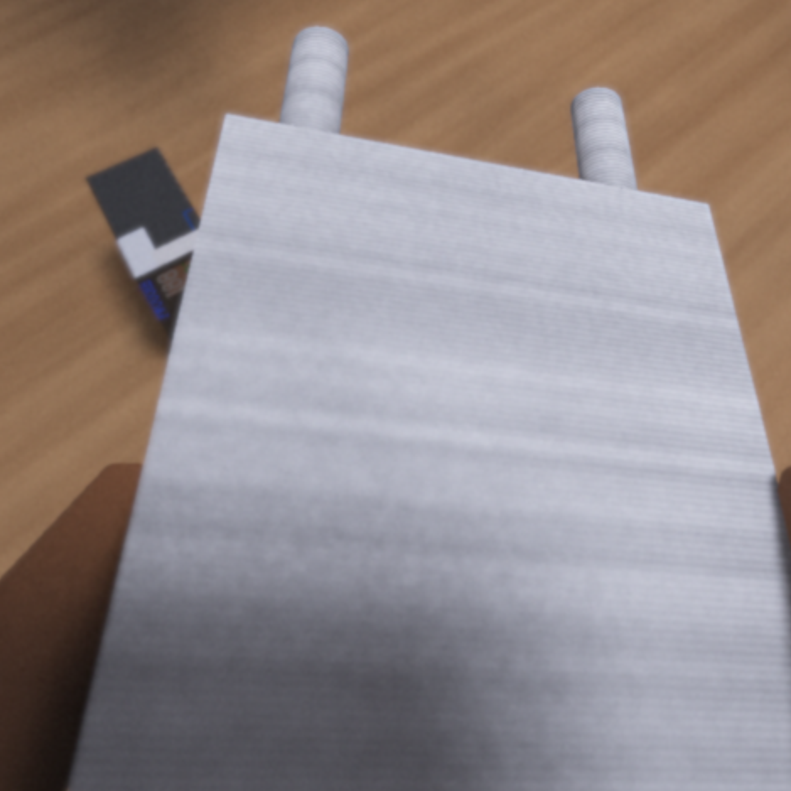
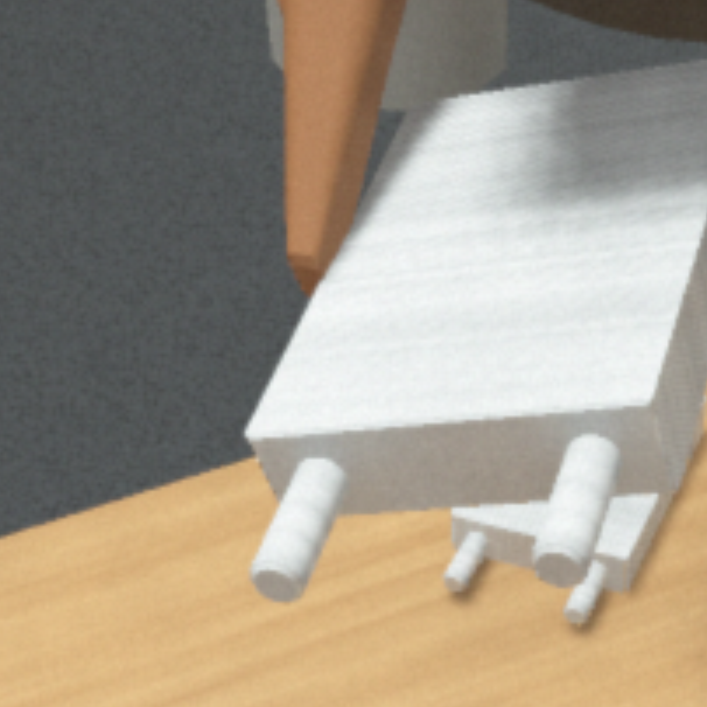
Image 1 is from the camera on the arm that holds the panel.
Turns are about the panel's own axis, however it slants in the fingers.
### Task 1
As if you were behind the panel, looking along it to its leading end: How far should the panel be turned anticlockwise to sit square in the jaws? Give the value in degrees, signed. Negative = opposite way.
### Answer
17
